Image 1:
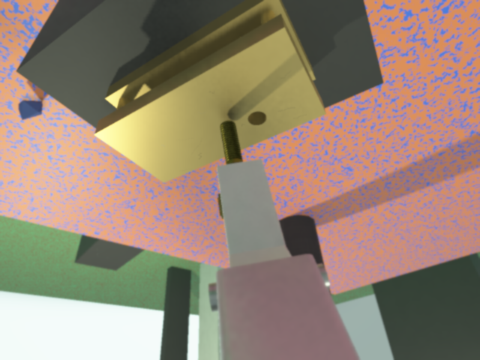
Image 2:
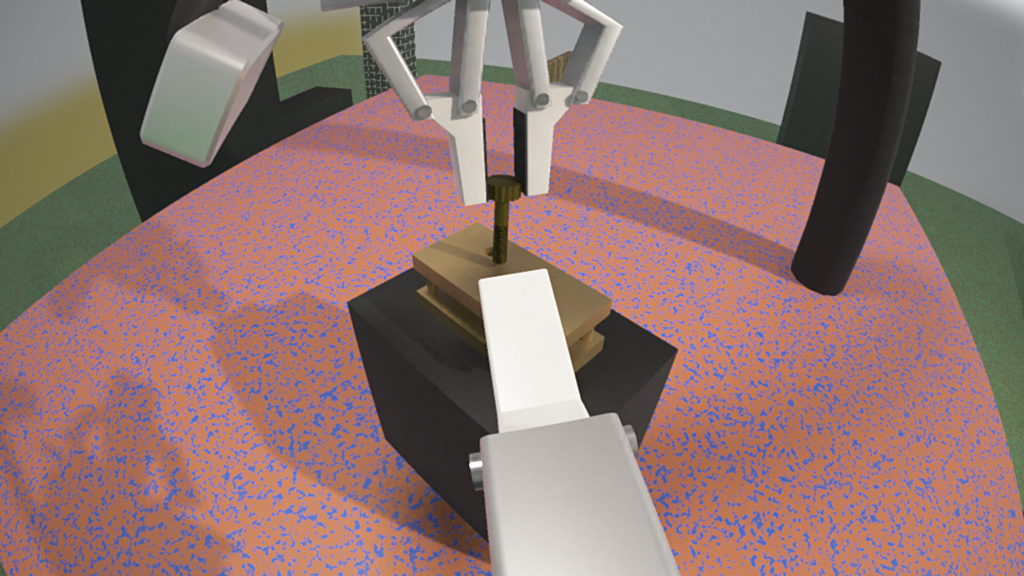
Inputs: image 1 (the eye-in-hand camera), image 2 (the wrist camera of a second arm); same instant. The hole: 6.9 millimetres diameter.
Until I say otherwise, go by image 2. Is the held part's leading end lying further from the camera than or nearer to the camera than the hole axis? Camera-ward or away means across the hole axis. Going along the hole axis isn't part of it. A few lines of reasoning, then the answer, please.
Image 2: tip at (499, 261), hole at (491, 251)
Image 1: tip at (227, 125), hole at (257, 118)
Let g be the gap along the axis, d the offset away from image 2's camera, and s the offset to the right in image 2
s ≈ 3.2 mm
In image 2 it looks -4.0 mm out along the axis: 0.82 g + 0.57 d - 0.01 s = -4.0
In image 1 it looks -10.9 mm across the axis (right is positive): 0.93 d - 0.36 s = -10.9
Solving: g = 2.4 mm, d = -10.5 mm
Final answer: Nearer
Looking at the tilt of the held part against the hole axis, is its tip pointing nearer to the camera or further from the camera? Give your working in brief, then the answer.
Tip at (499, 261)
30 mm back along its center line: (502, 192)
If it were straight, that would be at (500, 196)
The difference has a component of 4.4 px further from the camera
At about 1.25 px/mm, that's 4.4 / 1.25 = 3.5 mm
Its rear end leans asin(3.5 / 30) = 7° that way, so its tip points nearer to the camera
Final answer: Nearer
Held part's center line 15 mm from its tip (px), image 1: (233, 158)
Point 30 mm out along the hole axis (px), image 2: (492, 189)
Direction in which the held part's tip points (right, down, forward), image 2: [-0.05, 0.84, 0.54]
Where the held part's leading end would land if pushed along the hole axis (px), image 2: (499, 266)
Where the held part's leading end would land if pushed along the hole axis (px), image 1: (227, 120)
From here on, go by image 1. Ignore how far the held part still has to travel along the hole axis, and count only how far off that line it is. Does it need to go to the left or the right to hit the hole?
right
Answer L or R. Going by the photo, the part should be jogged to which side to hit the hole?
R
